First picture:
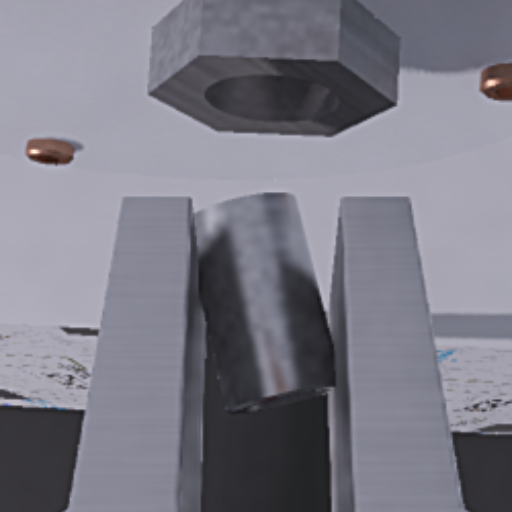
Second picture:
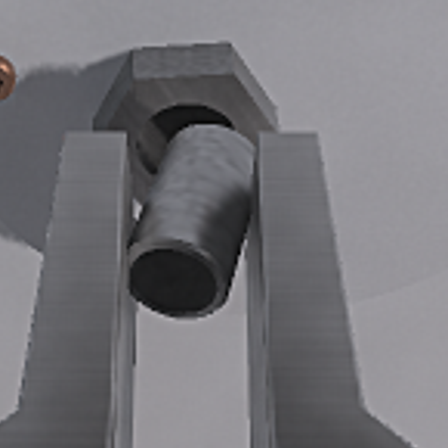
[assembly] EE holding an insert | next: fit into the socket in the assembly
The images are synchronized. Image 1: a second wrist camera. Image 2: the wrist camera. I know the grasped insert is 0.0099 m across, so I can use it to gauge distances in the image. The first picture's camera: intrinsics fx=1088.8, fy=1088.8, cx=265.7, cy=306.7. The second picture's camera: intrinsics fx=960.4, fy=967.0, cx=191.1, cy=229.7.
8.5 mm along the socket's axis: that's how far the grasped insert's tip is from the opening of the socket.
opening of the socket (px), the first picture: (271, 99)
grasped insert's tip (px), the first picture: (239, 212)
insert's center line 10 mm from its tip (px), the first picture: (267, 326)
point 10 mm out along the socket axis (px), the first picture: (264, 218)
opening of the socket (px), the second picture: (187, 145)
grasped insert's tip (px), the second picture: (213, 164)
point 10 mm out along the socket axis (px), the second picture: (192, 207)
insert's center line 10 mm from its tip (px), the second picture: (190, 233)
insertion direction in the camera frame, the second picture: [-0.06, -0.68, 0.73]
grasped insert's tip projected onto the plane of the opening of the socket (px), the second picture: (207, 113)
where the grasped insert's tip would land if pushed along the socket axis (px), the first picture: (246, 115)
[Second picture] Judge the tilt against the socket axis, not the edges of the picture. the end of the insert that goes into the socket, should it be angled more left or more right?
left
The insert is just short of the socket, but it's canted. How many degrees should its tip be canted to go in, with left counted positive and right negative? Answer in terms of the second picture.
+17°
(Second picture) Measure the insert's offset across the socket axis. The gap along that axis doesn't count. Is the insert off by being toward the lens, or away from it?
Toward the lens, 4.0 mm.
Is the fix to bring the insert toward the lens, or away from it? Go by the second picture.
Away from the lens, 4.0 mm.
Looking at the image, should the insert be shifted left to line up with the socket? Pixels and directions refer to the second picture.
Yes
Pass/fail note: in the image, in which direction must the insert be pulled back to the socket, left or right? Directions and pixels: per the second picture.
Left
